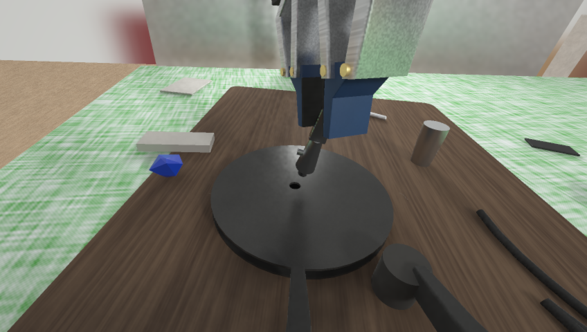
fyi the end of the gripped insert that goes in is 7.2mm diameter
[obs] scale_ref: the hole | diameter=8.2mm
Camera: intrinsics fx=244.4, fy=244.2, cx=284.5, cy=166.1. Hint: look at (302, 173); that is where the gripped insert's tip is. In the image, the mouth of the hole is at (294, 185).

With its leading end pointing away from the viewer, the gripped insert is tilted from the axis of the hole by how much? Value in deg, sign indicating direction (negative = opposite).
15
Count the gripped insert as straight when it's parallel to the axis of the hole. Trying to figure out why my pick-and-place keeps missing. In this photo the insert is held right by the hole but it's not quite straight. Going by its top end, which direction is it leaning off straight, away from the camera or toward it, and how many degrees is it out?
Toward the camera, 15°
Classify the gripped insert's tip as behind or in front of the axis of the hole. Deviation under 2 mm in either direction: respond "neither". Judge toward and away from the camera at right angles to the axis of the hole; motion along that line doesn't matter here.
behind
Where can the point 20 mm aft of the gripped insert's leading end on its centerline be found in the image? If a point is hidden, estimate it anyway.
(310, 154)
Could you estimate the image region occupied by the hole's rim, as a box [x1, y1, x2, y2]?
[289, 182, 300, 189]
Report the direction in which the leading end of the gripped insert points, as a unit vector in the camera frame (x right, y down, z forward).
[-0.20, 0.62, 0.76]
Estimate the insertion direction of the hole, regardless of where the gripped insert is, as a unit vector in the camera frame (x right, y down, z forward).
[-0.06, 0.82, 0.57]
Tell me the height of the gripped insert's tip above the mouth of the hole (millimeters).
9
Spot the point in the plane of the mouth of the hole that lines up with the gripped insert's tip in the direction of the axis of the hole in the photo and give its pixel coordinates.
(301, 183)
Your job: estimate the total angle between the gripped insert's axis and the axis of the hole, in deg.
18
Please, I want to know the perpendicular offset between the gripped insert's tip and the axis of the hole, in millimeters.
5
